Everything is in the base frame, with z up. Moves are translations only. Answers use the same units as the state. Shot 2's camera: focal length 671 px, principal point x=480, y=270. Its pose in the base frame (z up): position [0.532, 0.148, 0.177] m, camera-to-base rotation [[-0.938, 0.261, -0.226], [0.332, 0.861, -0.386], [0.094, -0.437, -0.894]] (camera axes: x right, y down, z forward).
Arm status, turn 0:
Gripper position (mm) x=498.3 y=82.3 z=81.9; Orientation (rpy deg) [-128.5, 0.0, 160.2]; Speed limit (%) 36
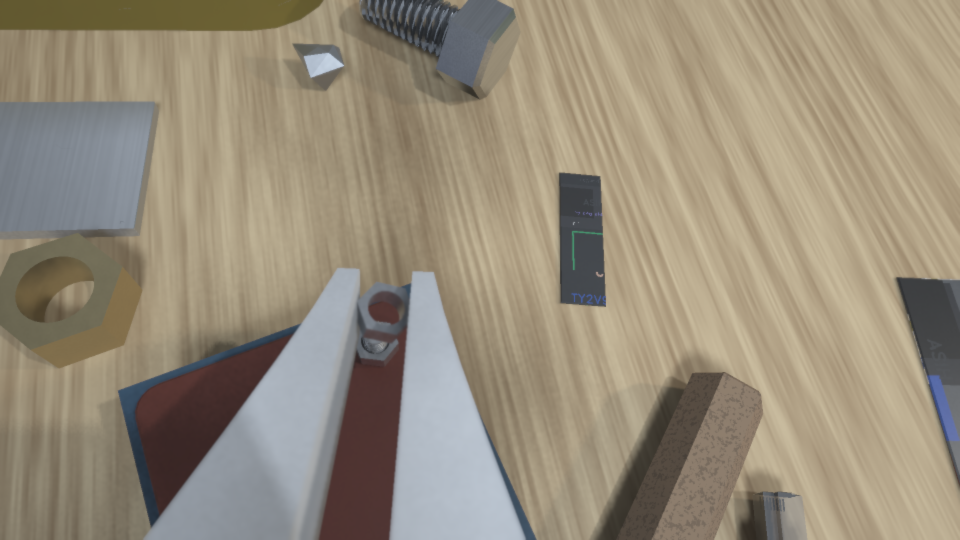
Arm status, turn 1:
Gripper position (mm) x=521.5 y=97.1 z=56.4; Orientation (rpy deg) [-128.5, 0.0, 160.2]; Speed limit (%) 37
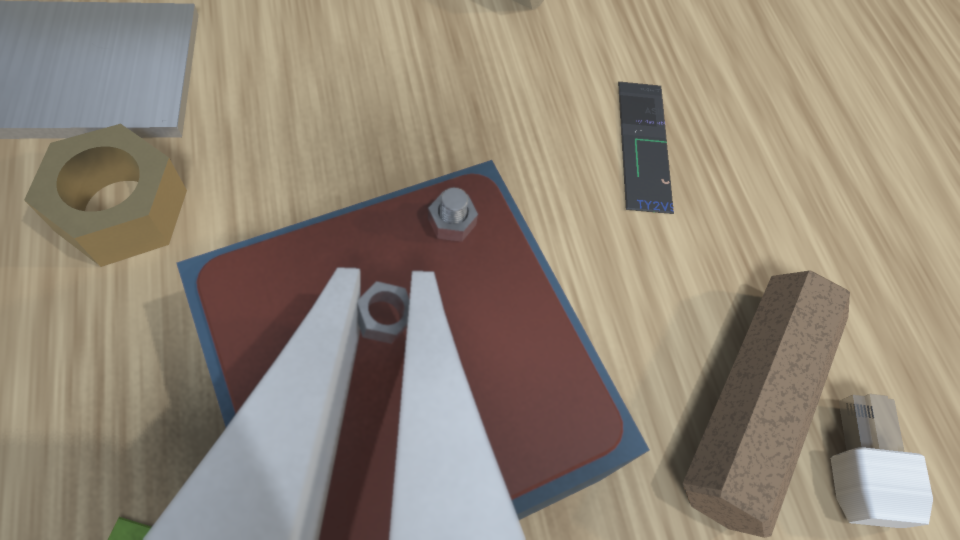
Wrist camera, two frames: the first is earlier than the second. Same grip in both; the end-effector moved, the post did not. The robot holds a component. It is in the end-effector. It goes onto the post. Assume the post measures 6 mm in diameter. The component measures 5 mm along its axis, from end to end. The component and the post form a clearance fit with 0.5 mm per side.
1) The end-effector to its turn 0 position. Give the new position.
x=498.3 y=82.3 z=81.9

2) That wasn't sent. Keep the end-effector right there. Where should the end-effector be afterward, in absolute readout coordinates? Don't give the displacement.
x=521.5 y=97.1 z=56.4
